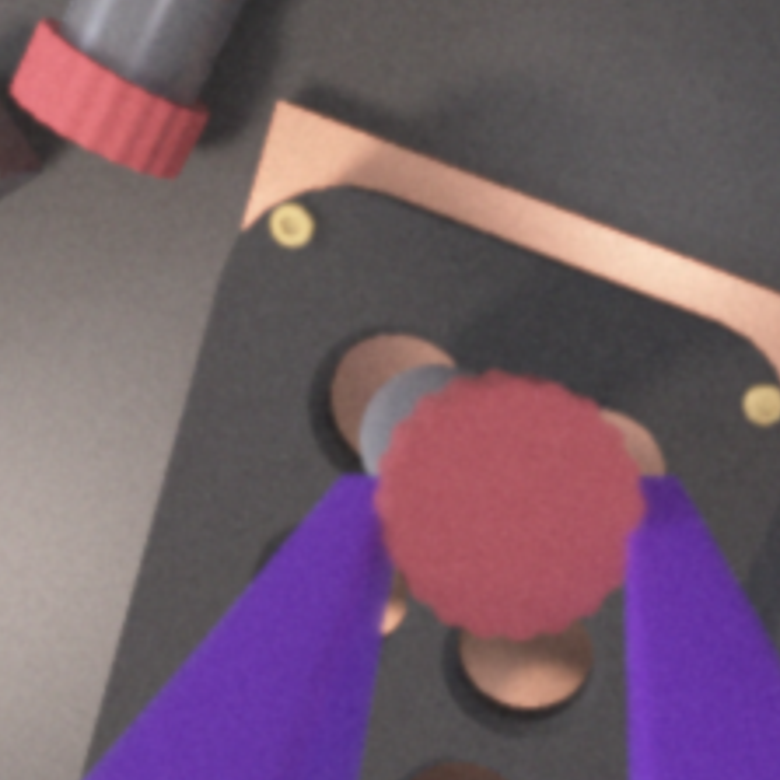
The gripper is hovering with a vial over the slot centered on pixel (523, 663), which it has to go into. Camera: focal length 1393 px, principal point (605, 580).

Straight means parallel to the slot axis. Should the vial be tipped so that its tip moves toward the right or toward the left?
Its tip should move toward the right.
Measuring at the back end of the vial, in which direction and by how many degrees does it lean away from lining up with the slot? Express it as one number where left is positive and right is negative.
-13°
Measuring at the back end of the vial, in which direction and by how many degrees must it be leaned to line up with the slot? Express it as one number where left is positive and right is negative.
+13°
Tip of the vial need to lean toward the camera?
Yes
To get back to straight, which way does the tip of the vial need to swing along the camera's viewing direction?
Toward the camera
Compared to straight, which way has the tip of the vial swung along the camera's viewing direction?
Away from the camera
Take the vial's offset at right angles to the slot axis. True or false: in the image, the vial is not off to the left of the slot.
False
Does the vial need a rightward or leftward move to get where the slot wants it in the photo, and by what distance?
Rightward, 15.8 mm
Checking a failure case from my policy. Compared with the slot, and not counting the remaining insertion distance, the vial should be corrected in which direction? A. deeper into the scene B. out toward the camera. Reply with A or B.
A
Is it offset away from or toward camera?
Toward
